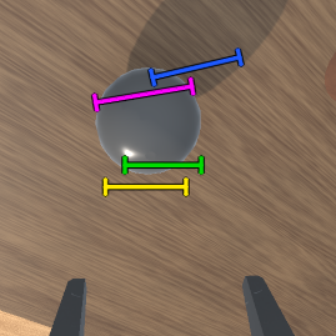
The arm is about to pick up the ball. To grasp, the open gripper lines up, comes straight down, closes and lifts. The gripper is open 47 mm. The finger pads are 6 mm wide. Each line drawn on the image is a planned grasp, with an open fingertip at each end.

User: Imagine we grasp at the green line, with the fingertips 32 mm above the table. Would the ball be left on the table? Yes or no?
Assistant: Yes
